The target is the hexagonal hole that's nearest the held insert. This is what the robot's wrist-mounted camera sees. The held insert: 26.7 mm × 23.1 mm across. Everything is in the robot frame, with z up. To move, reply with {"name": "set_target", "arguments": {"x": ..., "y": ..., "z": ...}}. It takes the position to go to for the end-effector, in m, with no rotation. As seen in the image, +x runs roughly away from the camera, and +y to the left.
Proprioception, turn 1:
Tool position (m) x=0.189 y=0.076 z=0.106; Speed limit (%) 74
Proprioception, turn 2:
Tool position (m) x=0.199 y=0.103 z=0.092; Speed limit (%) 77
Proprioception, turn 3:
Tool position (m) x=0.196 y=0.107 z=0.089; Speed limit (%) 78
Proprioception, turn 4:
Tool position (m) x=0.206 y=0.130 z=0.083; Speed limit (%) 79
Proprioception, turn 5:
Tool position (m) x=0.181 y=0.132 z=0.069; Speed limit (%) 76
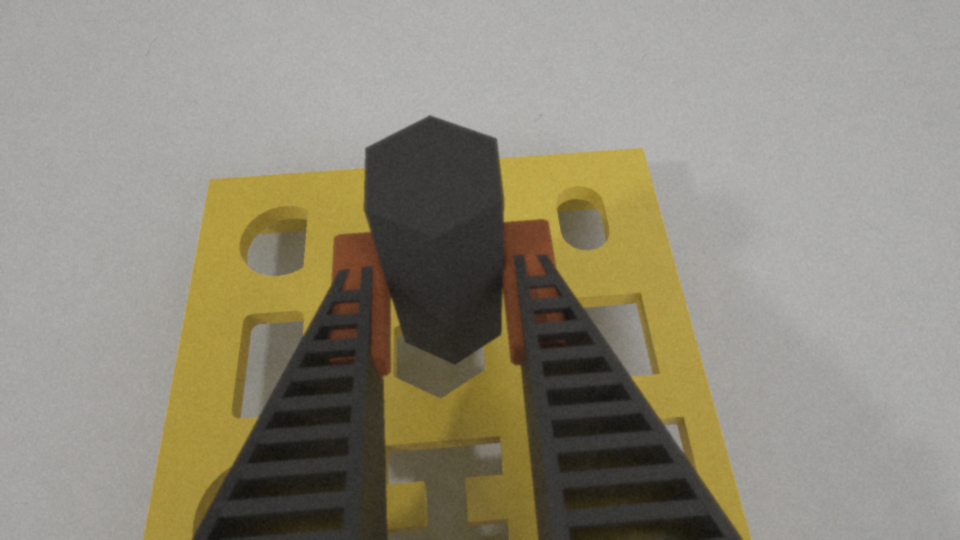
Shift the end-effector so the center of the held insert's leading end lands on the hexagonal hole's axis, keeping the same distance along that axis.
{"name": "set_target", "arguments": {"x": 0.179, "y": 0.137, "z": 0.069}}
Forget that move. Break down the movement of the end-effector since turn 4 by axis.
x=-0.025 y=0.002 z=-0.014
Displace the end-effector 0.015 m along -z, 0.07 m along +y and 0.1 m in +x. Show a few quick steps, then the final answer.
Now at x=0.181 y=0.132 z=0.069
Move by x=0.100 y=0.070 z=-0.015
x: 0.181 + 0.100 = 0.281
y: 0.132 + 0.070 = 0.202
z: 0.069 - 0.015 = 0.054
Final answer: {"name": "set_target", "arguments": {"x": 0.281, "y": 0.202, "z": 0.054}}
